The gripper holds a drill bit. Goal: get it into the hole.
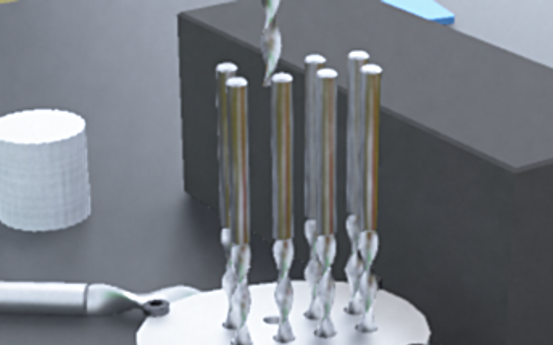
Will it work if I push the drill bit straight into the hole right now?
Yes. It's lined up and straight, so guide it straight in.

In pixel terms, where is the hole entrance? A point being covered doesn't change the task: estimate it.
[274, 319]

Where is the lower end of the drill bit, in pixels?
[271, 83]

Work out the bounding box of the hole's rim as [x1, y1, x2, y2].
[263, 315, 284, 324]

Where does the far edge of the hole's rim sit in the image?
[274, 315]

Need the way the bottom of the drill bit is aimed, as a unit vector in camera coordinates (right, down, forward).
[0.02, 0.86, 0.51]

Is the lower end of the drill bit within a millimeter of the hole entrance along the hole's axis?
no

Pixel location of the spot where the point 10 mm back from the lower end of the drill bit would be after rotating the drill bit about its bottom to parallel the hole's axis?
[270, 19]

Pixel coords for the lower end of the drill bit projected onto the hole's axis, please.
[270, 83]

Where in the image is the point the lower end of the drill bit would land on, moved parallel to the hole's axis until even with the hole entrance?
[274, 319]
